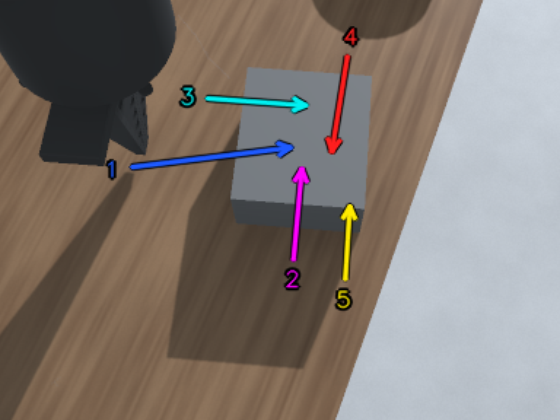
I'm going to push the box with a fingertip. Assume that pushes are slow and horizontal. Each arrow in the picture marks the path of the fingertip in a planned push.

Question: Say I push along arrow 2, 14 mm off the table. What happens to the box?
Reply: It slides along with almost no turn.
